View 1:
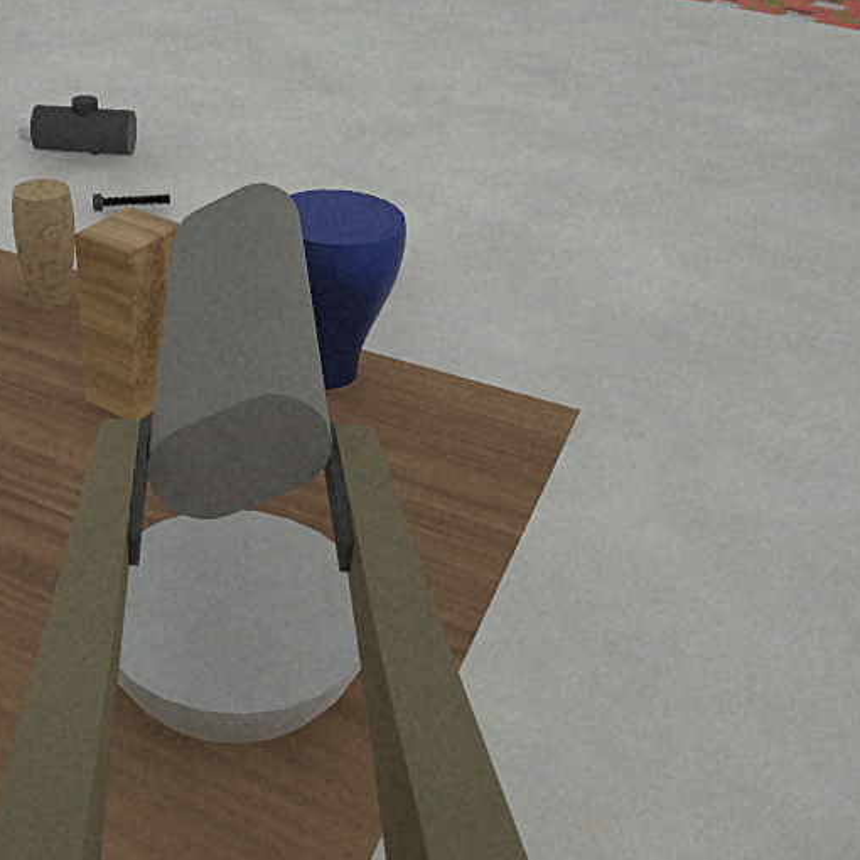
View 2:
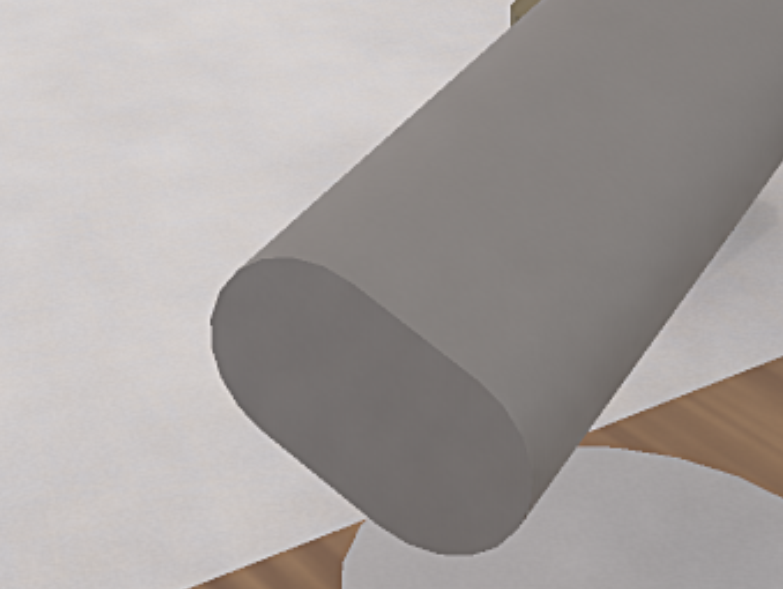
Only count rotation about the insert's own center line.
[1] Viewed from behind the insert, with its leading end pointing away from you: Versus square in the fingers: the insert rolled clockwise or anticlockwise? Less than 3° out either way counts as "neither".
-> Anticlockwise
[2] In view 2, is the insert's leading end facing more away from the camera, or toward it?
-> Toward
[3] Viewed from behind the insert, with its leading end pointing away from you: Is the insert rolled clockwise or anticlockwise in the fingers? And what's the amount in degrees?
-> Anticlockwise, 29°
